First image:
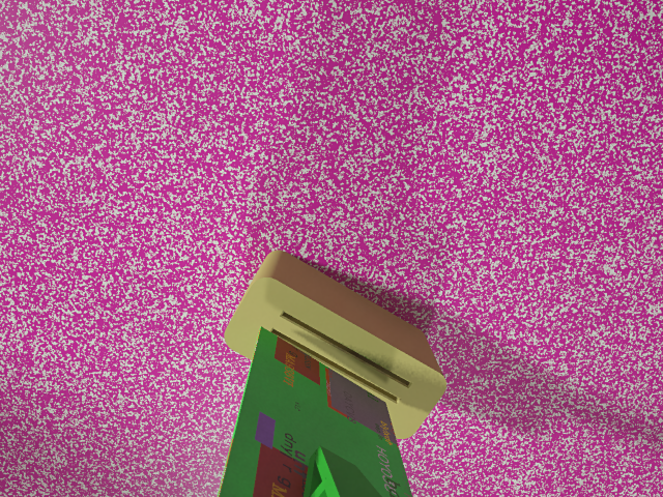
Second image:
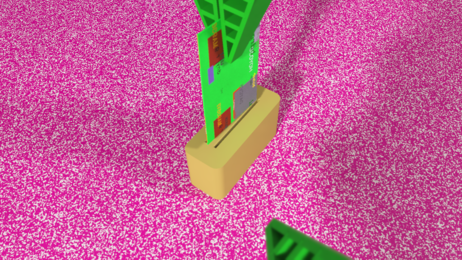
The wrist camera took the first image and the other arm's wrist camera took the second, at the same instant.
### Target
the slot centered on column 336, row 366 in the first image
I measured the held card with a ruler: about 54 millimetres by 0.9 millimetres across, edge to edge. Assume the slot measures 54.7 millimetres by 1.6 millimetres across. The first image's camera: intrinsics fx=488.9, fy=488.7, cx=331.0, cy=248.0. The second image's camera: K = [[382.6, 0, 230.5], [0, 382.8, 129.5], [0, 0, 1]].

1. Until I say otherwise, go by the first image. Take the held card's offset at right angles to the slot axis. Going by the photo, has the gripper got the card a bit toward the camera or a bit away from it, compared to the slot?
A bit toward the camera, 3.1 mm.

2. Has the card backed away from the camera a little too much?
No

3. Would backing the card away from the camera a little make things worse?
No

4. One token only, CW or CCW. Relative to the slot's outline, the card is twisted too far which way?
CW

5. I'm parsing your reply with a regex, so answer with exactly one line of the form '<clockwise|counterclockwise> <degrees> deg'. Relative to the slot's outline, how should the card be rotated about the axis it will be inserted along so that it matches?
counterclockwise 3 deg

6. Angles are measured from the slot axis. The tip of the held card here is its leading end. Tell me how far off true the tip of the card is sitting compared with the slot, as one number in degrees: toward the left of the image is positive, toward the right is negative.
2°

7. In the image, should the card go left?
No
